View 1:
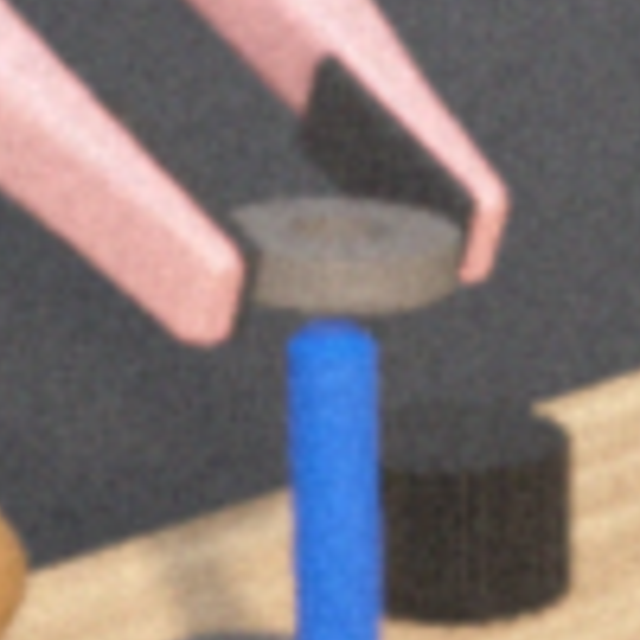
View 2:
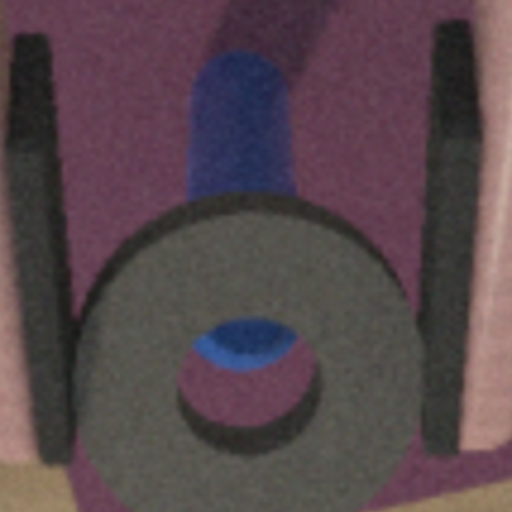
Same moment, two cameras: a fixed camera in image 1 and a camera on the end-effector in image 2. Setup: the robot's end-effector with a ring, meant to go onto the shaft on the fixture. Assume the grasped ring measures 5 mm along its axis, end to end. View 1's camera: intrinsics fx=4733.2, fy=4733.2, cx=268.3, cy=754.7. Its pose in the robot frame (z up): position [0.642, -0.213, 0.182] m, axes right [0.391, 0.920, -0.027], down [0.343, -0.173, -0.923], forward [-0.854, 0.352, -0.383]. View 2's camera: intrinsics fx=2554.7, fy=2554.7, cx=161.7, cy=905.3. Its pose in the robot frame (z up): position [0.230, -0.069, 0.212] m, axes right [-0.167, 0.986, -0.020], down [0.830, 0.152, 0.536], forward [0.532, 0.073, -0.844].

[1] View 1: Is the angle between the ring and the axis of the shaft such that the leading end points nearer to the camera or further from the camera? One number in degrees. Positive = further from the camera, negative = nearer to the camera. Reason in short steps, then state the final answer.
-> If it were straight, the ring would be seen about 73° from end-on
It's seen about 75° from end-on
Its rear end leans 75 - 73 = 2° further from the camera, so its leading end points nearer to the camera
Final answer: -2
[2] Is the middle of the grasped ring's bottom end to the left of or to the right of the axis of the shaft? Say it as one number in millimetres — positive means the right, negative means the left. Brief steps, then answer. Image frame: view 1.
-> Leading end at (336, 282), shaft at (330, 327)
Gap along the axis ≈ 4.3 mm
Pushed straight on, it lands at (337, 330)
Its miss has a component of 6.6 px to the right
Scale that way ≈ 11.62 px/mm
Offset = 6.6 / 11.62 = 0.6 mm
Final answer: 0.6
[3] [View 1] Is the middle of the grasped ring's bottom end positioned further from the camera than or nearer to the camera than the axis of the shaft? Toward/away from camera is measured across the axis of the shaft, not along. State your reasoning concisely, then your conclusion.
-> View 1: leading end at (336, 282), shaft at (330, 327)
View 2: leading end at (244, 359), shaft at (243, 319)
Let g be the gap along the axis, d the offset away from view 1's camera, and s the offset to the right in view 1
s ≈ 0.6 mm
In view 1 it looks 3.9 mm out along the axis: 0.95 g + 0.3 d = 3.9
In view 2 it looks 2.3 mm out along the axis: 0.33 g - 0.77 d + 0.54 s = 2.3
Solving: g = 4.3 mm, d = -0.7 mm
Final answer: nearer
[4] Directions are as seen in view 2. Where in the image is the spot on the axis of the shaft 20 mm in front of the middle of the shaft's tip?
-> (245, 444)
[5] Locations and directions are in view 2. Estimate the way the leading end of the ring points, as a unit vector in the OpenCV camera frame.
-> [-0.04, -0.54, 0.84]
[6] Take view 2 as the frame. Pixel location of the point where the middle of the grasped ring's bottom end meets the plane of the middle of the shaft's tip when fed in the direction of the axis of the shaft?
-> (243, 335)
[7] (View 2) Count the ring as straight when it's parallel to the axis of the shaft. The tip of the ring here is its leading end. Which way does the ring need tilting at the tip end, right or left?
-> Right
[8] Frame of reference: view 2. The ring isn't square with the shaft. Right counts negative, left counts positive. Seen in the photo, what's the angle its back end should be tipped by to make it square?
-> 3°
